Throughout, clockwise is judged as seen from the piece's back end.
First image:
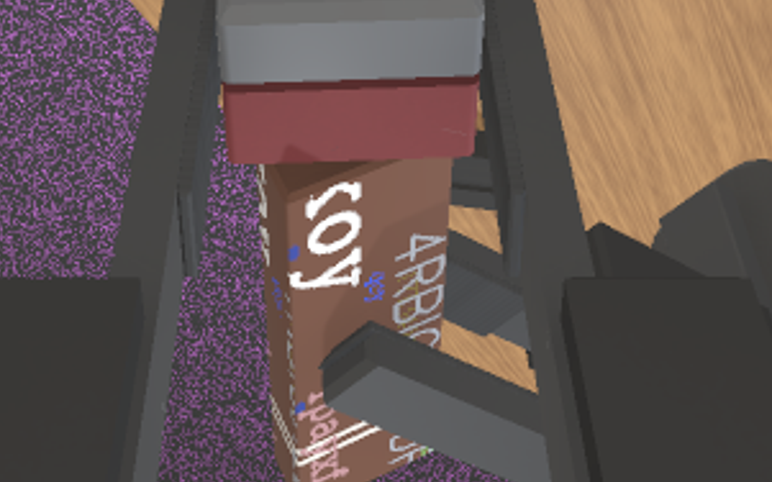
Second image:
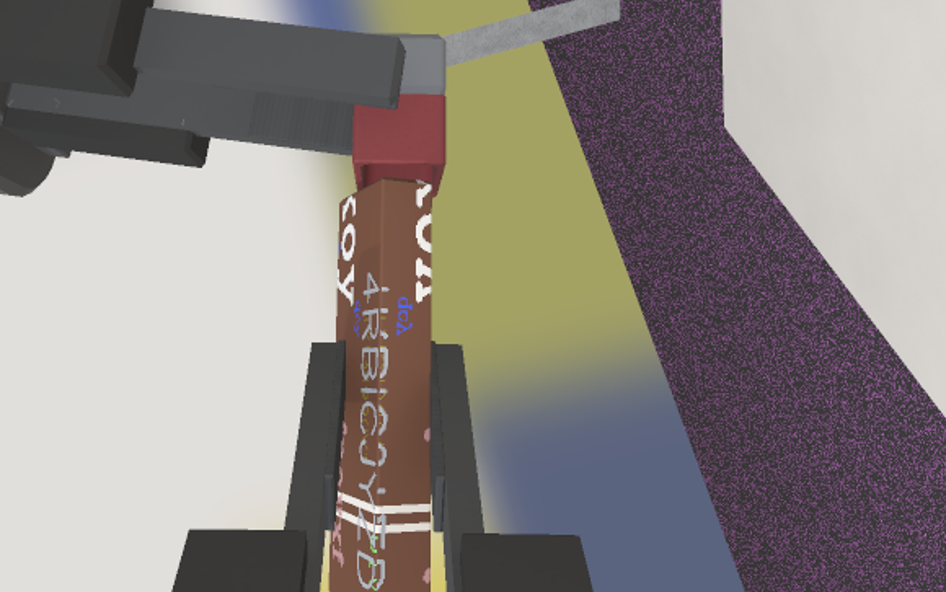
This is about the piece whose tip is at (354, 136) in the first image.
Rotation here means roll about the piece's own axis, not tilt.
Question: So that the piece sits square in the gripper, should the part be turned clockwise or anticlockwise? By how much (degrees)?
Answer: Anticlockwise, 23°
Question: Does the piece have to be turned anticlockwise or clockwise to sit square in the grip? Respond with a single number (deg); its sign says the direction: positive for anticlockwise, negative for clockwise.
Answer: 23
